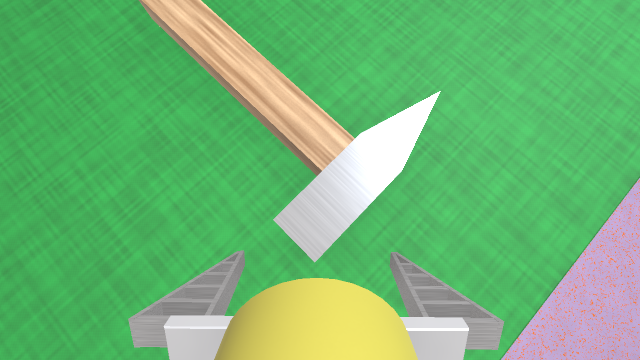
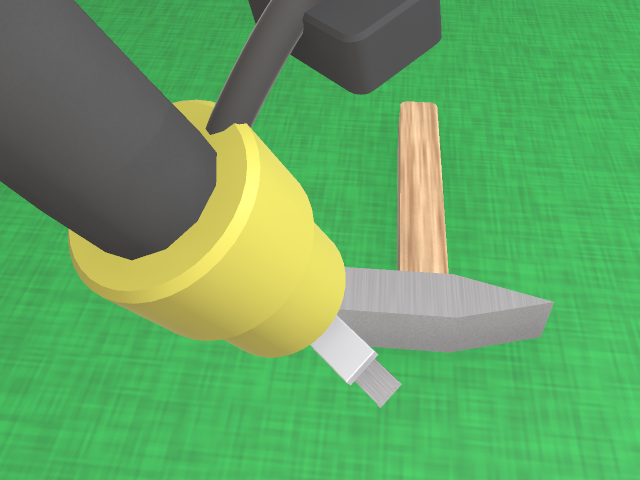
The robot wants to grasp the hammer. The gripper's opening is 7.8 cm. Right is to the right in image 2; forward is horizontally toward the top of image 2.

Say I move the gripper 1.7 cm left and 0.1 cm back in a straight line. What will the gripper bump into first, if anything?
Nothing
